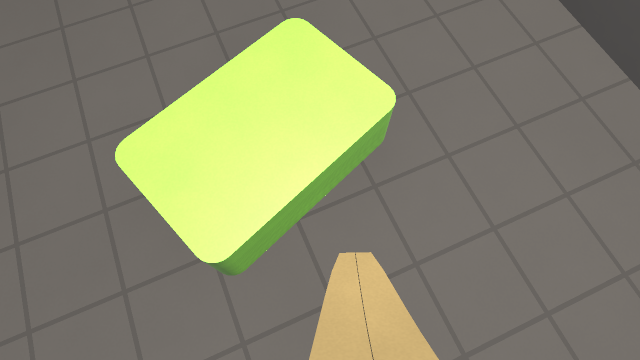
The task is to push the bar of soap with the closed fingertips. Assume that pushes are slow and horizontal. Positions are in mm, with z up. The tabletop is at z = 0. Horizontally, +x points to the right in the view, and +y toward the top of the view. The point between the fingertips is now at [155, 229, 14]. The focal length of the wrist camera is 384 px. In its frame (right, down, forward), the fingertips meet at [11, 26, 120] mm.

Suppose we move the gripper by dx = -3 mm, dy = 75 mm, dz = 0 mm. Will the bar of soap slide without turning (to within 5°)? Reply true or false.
false

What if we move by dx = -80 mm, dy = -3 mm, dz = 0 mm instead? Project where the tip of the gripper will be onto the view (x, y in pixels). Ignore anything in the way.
[96, 274]

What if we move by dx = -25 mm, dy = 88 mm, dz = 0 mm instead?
[283, 43]
